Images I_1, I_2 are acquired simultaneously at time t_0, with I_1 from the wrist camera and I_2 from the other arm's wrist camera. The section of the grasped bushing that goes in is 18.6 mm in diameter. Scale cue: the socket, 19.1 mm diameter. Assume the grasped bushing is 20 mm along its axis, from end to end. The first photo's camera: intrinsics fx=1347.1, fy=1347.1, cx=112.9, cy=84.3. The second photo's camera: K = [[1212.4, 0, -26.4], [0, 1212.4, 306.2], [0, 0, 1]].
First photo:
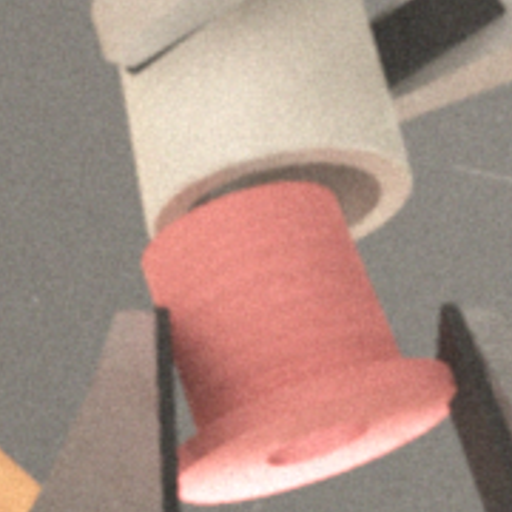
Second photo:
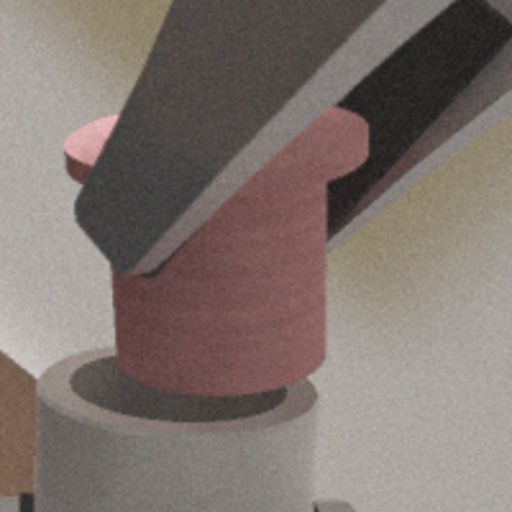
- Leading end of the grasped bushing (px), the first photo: (239, 234)
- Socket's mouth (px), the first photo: (280, 212)
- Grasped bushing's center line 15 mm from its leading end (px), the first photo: (296, 388)
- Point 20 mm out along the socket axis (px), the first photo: (329, 421)
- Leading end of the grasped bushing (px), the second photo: (219, 350)
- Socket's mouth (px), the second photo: (176, 383)
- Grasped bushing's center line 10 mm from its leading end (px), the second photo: (216, 246)
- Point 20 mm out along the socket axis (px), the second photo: (186, 159)
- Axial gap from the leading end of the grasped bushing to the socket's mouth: 2.3 mm
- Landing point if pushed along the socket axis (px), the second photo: (218, 375)
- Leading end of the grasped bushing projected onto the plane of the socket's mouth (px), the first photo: (234, 211)
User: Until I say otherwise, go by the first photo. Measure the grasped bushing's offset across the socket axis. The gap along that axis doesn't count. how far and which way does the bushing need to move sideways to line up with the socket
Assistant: 4.2 mm right
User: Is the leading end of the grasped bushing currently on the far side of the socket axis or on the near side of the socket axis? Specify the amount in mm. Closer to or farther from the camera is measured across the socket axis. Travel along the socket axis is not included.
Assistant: 2.3 mm to the near side
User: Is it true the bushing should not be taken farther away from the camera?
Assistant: No
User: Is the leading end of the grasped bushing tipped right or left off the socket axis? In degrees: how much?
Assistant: 8° left
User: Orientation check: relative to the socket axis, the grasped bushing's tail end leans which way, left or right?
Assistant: Right
